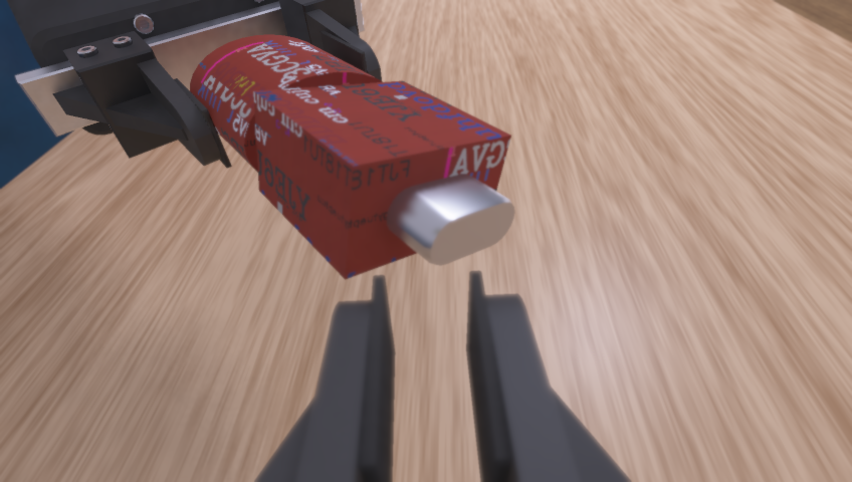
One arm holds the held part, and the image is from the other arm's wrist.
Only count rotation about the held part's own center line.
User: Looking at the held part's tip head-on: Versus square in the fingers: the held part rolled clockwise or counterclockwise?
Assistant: clockwise

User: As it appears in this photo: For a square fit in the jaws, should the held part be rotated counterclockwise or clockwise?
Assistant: counterclockwise

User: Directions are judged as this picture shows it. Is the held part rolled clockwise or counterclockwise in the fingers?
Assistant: clockwise

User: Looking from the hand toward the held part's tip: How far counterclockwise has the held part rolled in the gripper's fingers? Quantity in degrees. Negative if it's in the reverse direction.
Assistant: 16
